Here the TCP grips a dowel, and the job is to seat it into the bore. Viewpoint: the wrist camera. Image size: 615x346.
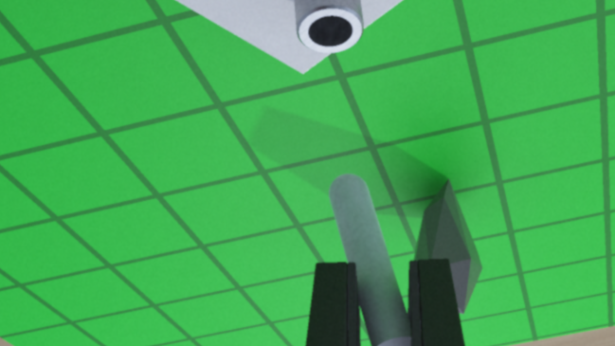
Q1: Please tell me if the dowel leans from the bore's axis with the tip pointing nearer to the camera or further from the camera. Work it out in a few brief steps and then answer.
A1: If it were straight, the dowel would be seen about 56° from end-on
It's seen about 55° from end-on
Its tail end leans 56 - 55 = 1° nearer to the camera, so its tip points further from the camera
=> further
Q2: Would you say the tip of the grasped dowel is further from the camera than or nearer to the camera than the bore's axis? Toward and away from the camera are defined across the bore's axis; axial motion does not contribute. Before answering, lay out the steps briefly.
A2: Tip at (344, 177), bore at (330, 31)
Gap along the axis ≈ 23.7 mm
Pushed straight in, it lands at (331, 53)
Its miss has a component of 22.3 px further from the camera
Scale that way ≈ 4.4 px/mm
Offset = 22.3 / 4.4 = 5.1 mm
=> further
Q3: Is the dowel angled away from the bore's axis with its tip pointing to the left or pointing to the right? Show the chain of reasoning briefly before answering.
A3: Tip at (344, 177)
20 mm back along its center line: (379, 295)
If it were straight, that would be at (356, 300)
The difference has a component of 23.2 px to the right
At about 7.41 px/mm, that's 23.2 / 7.41 = 3.1 mm
Its tail end leans asin(3.1 / 20) = 9° that way, so its tip points to the left
=> left
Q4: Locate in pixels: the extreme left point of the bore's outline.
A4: (308, 33)
